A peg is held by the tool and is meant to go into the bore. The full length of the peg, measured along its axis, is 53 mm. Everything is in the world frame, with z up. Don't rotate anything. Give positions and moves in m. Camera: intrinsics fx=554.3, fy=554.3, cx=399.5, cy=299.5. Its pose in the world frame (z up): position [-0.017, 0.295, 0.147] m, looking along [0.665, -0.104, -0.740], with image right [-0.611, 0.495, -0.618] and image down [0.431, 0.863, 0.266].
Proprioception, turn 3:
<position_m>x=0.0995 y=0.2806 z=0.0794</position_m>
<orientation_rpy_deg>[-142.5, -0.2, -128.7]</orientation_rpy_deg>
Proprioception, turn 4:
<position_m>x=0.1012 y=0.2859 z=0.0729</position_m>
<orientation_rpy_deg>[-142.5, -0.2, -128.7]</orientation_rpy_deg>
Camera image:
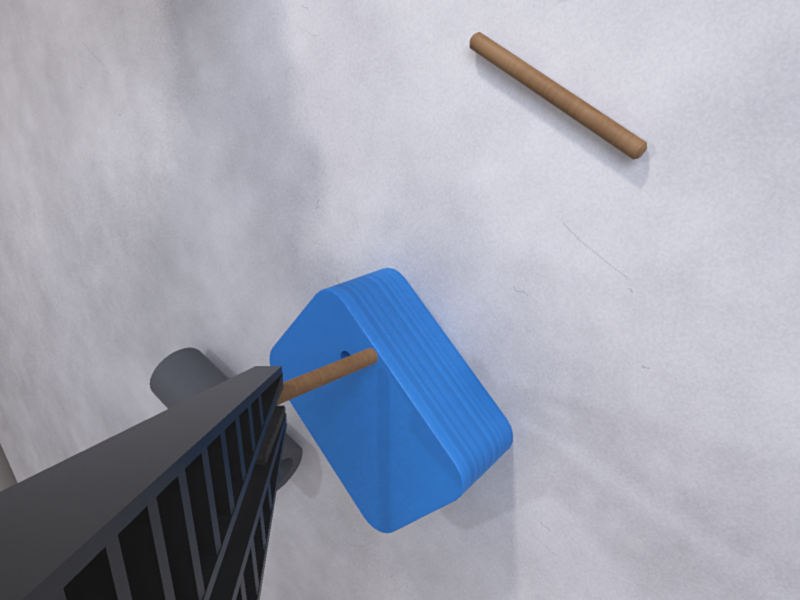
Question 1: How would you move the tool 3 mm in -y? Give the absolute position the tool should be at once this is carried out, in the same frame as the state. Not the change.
x=0.1012 y=0.2829 z=0.0729

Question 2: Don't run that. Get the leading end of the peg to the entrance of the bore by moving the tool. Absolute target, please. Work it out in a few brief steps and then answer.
Now at x=0.1012 y=0.2859 z=0.0729
Move by x=0.0153 y=-0.0039 z=-0.0035
x: 0.1012 + 0.0153 = 0.1165
y: 0.2859 - 0.0039 = 0.2820
z: 0.0729 - 0.0035 = 0.0694
Answer: x=0.1165 y=0.2820 z=0.0694

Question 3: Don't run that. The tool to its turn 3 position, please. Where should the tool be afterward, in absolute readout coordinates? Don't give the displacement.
x=0.0995 y=0.2806 z=0.0794
